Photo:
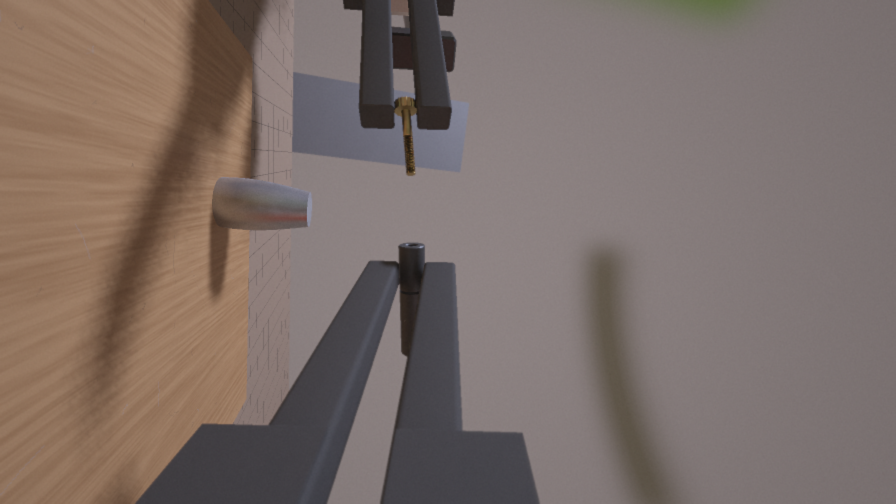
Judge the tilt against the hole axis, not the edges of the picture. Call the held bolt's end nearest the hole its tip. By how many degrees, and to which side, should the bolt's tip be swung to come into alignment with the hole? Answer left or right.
3 degrees, left
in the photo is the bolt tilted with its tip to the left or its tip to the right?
right
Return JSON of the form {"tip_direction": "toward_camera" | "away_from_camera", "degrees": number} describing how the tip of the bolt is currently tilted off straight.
{"tip_direction": "toward_camera", "degrees": 20}
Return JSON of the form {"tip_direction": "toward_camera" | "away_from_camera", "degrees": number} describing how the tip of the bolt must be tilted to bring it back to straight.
{"tip_direction": "away_from_camera", "degrees": 20}
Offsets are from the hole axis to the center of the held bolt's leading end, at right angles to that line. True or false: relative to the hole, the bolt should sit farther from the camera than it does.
True
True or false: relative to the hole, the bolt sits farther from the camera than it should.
False
